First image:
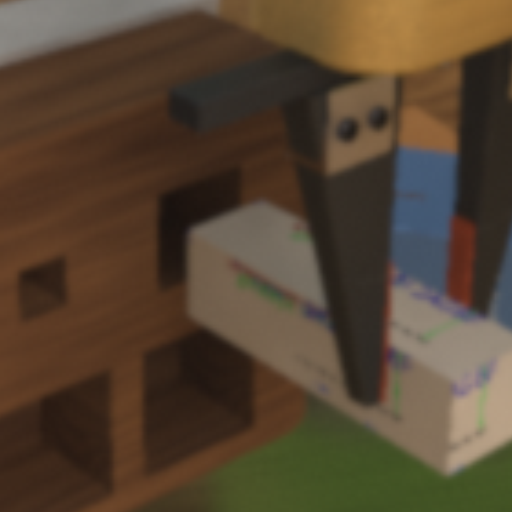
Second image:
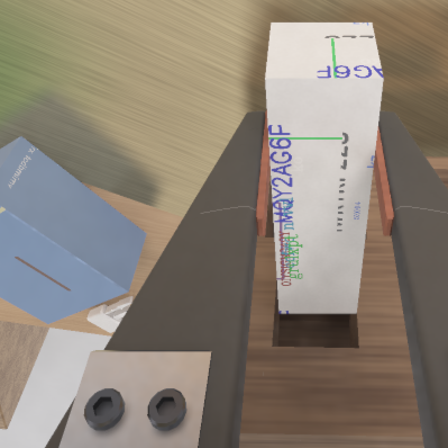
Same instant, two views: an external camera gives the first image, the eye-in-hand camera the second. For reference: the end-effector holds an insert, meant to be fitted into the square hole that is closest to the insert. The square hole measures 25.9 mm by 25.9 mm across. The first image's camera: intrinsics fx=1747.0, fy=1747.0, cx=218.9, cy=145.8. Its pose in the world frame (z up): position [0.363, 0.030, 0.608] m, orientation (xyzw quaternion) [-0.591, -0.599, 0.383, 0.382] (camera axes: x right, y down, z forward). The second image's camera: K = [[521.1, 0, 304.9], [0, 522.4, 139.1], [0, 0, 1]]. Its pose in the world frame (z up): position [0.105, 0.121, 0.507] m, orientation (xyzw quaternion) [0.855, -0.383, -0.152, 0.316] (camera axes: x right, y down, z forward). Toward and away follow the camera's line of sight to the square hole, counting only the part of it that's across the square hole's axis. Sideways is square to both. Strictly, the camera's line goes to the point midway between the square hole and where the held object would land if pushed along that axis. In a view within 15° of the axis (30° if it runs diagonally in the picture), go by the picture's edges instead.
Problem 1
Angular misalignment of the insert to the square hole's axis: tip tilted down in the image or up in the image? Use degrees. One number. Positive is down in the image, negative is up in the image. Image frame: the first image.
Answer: -0.6

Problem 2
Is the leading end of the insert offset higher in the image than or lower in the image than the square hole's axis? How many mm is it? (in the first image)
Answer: 3.1 mm lower

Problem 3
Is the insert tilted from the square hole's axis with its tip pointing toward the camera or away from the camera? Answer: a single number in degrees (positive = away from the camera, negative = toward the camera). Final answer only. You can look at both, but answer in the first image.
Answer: -0.8

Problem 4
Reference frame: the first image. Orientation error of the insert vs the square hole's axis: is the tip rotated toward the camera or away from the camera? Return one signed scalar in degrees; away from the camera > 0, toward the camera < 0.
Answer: -0.8

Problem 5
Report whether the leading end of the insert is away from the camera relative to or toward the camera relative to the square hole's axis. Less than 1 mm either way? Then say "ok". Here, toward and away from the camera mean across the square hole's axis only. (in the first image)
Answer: away

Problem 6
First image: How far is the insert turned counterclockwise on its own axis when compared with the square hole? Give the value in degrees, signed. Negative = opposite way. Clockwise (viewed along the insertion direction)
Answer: 1.0

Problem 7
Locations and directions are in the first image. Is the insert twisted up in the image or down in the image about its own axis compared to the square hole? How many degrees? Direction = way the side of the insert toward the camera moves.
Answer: 1.0° down
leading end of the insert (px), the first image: (225, 257)
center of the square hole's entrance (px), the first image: (200, 228)
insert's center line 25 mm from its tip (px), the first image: (298, 299)
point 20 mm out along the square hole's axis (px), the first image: (256, 259)
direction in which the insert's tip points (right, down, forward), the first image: [-0.65, -0.33, 0.68]
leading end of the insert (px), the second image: (317, 280)
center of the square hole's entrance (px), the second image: (315, 308)
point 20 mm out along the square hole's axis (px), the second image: (316, 270)
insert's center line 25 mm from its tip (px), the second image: (318, 226)
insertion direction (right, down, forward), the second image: [0.00, 0.75, 0.66]
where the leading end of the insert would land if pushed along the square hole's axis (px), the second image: (316, 297)
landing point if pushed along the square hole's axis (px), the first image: (199, 242)
